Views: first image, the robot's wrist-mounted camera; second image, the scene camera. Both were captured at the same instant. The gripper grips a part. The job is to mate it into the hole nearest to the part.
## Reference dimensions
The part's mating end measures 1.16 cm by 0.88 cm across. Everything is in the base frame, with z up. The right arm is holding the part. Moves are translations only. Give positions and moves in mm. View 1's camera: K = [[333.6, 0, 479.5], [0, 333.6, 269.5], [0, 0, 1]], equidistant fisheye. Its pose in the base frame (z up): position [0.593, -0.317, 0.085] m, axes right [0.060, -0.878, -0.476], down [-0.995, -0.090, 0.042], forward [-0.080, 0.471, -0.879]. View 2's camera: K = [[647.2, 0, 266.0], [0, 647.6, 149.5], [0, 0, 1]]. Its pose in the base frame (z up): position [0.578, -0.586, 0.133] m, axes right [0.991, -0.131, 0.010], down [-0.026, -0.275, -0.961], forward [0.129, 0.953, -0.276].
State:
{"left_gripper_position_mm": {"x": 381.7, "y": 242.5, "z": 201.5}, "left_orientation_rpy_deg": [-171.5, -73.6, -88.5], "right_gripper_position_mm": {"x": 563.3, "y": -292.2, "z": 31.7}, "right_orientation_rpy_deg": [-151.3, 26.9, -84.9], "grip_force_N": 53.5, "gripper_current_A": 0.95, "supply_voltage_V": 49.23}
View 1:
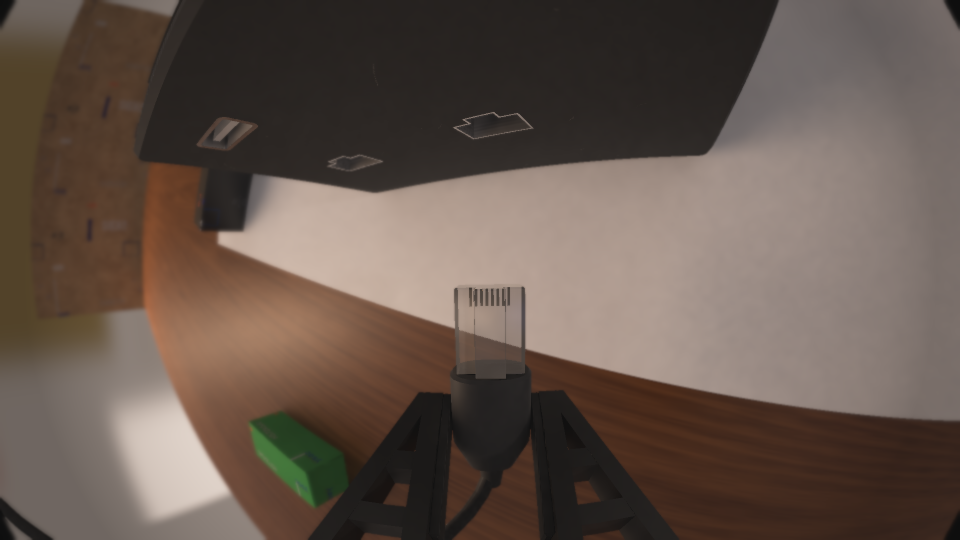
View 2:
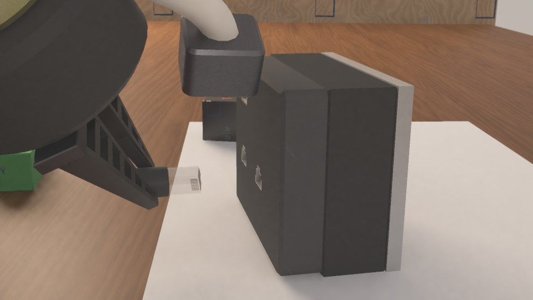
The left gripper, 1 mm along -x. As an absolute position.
{"x": 380.7, "y": 242.5, "z": 201.5}
